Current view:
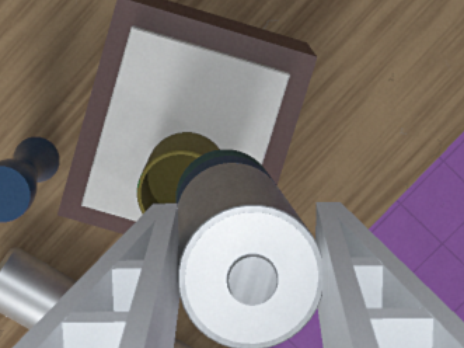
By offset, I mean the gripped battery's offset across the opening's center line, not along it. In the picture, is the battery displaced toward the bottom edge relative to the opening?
No
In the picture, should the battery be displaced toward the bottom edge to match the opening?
Yes
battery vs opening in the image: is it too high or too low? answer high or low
high
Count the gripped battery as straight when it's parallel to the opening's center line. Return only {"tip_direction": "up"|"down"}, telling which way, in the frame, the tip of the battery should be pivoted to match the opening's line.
{"tip_direction": "up"}
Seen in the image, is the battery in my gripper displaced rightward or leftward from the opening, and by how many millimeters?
Rightward, 14.6 mm
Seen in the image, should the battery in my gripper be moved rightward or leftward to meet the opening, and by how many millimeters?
Leftward, 14.6 mm
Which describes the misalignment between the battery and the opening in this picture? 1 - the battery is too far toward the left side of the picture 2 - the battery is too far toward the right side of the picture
2
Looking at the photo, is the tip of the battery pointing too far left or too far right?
It's pointing too far left.
